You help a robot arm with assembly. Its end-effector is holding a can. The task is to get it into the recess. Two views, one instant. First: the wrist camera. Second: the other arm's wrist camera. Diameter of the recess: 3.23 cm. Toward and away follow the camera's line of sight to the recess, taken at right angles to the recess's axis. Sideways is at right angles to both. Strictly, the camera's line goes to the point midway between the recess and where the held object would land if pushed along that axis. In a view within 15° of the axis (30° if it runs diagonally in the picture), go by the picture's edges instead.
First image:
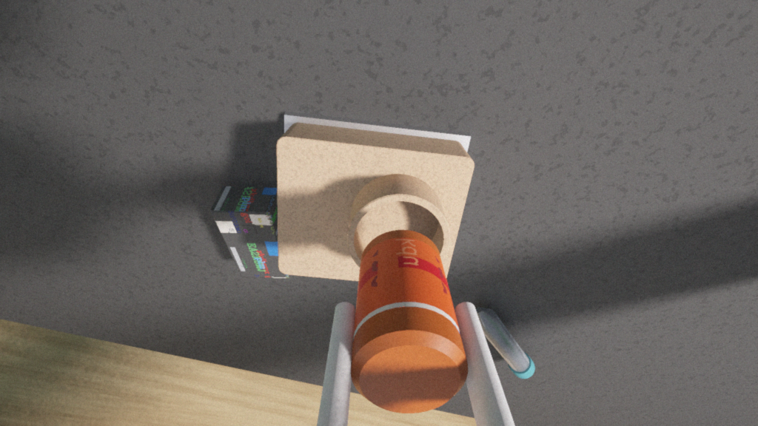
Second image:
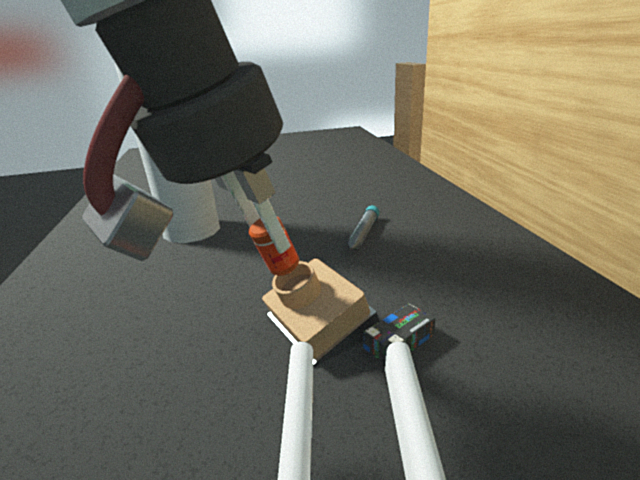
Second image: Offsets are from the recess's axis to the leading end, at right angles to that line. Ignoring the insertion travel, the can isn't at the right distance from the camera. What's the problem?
It's too close to the camera.
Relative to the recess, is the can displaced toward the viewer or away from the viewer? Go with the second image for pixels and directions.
Toward the viewer
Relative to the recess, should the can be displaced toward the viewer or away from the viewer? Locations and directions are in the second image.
Away from the viewer
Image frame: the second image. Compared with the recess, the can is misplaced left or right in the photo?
Left
